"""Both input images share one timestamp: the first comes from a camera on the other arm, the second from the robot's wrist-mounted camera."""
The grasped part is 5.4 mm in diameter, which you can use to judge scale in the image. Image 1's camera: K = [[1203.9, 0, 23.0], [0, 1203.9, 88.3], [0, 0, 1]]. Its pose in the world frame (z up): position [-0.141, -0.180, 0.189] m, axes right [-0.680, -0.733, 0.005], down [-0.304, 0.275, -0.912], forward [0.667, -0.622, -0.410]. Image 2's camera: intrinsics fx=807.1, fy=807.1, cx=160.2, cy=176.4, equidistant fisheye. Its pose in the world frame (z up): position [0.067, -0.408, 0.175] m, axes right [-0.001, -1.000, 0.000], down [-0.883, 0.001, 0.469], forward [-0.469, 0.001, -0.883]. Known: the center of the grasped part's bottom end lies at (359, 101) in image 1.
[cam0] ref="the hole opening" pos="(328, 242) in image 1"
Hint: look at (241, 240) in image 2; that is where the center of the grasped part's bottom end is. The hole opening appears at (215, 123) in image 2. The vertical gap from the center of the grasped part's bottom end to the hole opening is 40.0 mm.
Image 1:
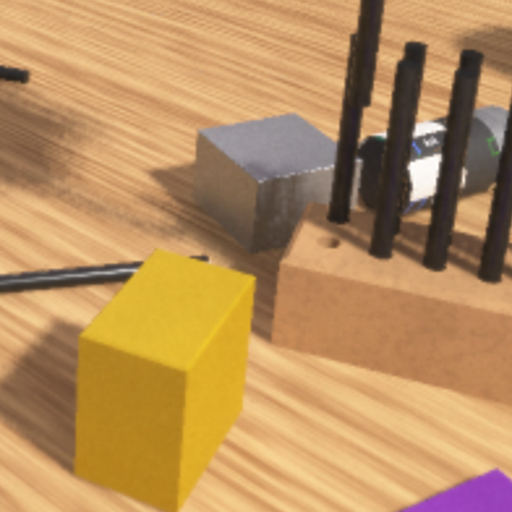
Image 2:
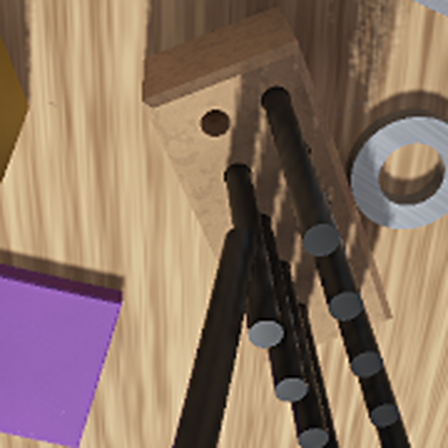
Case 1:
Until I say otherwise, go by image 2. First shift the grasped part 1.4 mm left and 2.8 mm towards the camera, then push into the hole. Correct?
Not yet. Swing the grasped part's back end 13° right and 5° towards the camera, pivoting on its tip. Then make that move, and push it straight in.
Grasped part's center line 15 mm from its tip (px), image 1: (366, 51)
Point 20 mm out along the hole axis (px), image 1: (337, 173)
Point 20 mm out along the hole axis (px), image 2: (222, 169)
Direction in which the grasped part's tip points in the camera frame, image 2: [0.21, -0.56, 0.80]
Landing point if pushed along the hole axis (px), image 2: (224, 134)
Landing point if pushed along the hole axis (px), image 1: (340, 243)

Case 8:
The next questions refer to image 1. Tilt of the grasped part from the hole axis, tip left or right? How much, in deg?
0°

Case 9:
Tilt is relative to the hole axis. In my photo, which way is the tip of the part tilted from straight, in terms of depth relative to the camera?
Away from the camera
